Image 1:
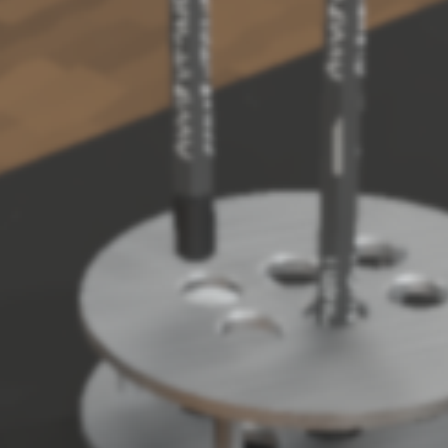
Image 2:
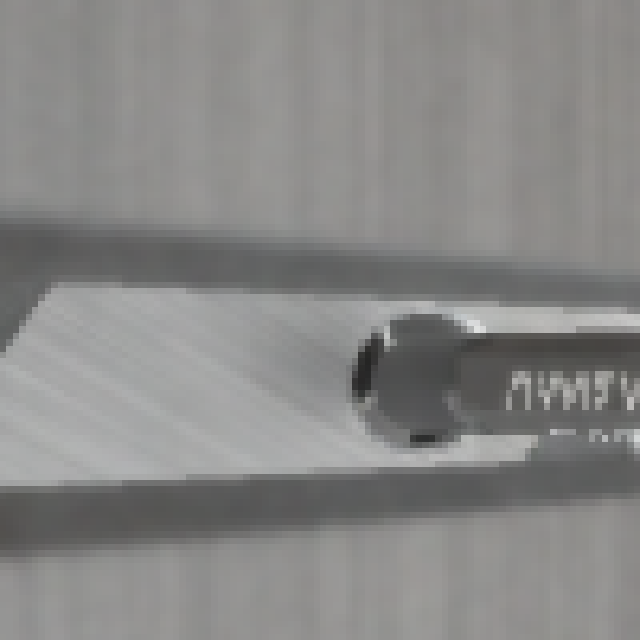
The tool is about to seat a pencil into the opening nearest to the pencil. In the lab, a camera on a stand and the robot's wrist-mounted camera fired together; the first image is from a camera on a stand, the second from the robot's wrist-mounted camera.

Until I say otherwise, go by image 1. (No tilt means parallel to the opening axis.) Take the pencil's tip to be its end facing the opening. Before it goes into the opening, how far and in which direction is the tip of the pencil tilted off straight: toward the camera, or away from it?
7° toward the camera
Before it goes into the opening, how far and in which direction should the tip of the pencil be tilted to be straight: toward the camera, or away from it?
7° away from the camera
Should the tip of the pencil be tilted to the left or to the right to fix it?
The tip should be tilted to the left.
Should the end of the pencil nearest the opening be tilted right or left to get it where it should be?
left
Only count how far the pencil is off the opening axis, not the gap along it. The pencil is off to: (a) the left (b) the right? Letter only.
a
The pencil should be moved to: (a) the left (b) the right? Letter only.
b
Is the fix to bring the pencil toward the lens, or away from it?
Away from the lens, 3 mm.
